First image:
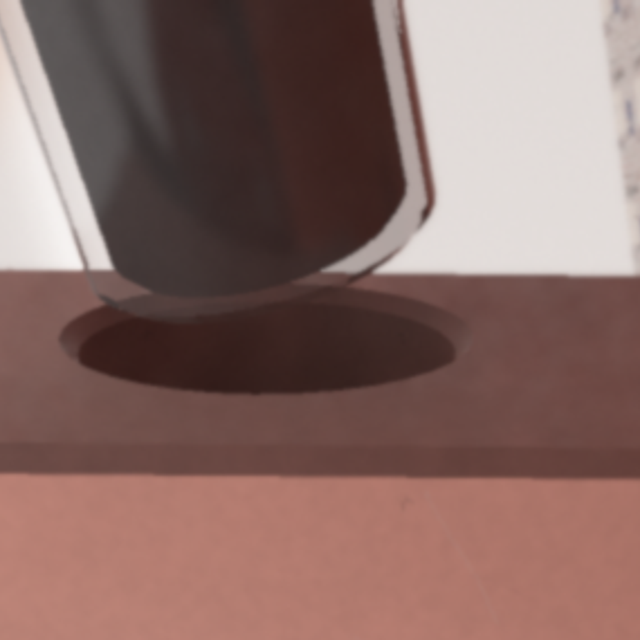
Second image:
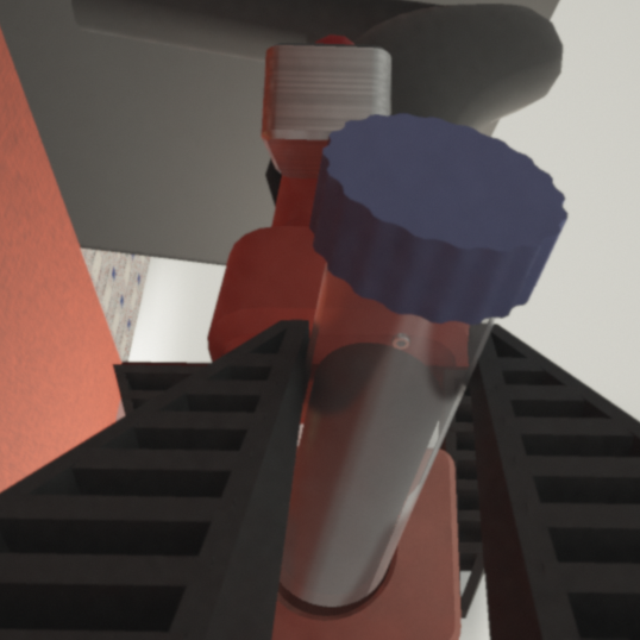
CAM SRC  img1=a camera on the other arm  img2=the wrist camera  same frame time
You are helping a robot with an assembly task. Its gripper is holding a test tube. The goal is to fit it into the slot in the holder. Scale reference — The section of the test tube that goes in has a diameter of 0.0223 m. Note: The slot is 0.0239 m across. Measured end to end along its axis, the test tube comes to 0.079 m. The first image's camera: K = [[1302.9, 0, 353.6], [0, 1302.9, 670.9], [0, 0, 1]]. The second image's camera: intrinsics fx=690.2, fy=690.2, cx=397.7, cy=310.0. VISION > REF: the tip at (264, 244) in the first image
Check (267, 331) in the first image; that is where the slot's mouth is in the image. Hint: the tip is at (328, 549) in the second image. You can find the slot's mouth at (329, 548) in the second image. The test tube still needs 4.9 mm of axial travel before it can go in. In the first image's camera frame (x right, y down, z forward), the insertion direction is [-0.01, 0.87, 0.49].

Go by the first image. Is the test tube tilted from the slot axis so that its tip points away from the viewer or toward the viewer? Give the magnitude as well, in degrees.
10° away
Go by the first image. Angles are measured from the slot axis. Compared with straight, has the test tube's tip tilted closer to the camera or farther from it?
Farther from the camera.
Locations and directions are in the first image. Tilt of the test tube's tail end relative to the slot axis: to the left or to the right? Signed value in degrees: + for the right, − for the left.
-13
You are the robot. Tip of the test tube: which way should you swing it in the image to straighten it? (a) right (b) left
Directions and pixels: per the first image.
b
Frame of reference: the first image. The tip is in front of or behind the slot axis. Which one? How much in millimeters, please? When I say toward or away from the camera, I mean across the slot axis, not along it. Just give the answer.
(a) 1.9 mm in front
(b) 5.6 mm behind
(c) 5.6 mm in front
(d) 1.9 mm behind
d
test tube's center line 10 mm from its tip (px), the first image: (220, 80)
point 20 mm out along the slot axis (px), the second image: (321, 506)
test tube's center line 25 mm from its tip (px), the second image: (354, 468)
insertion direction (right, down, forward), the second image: [-0.01, 0.62, 0.78]
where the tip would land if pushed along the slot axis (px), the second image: (330, 558)
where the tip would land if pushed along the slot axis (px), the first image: (265, 323)
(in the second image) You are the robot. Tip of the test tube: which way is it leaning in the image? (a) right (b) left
b
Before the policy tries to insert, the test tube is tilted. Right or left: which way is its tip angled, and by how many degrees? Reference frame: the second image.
Left, 15 degrees
